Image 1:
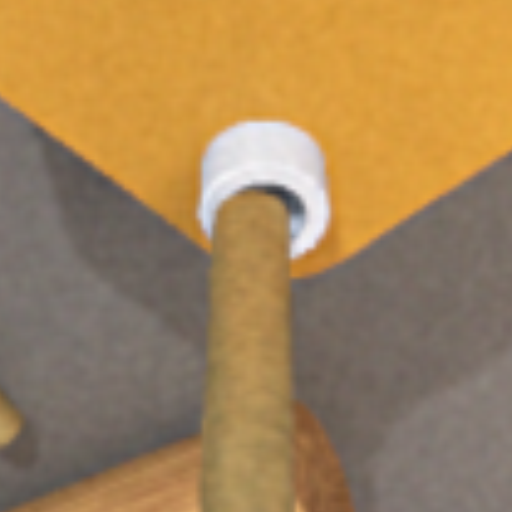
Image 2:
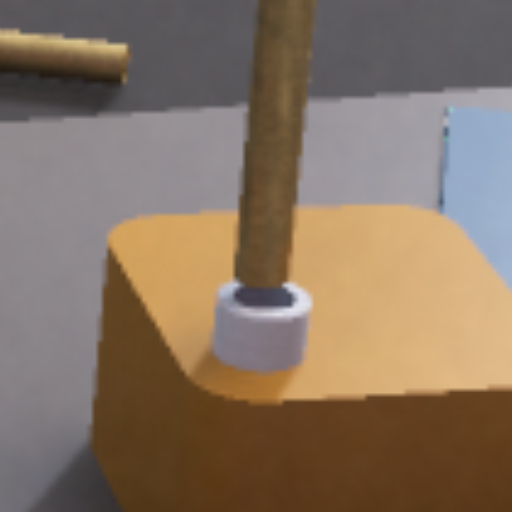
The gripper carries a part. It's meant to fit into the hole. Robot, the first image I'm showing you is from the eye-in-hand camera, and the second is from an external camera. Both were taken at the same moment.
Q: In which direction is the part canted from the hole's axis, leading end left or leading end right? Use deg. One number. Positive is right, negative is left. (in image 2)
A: 1.1
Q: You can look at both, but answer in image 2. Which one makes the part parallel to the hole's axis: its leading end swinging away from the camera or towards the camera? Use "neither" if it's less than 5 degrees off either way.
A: neither
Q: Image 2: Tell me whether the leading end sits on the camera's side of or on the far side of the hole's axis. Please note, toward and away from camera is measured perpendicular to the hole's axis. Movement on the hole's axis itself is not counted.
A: far side
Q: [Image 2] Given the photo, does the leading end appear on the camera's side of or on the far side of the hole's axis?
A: far side
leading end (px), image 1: x=251, y=221
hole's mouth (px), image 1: x=264, y=216
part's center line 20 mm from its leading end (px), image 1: x=249, y=352
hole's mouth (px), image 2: x=264, y=296
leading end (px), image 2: x=261, y=276
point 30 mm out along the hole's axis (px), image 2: x=287, y=96
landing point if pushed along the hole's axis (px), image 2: x=259, y=291
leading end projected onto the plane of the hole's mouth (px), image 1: x=251, y=208
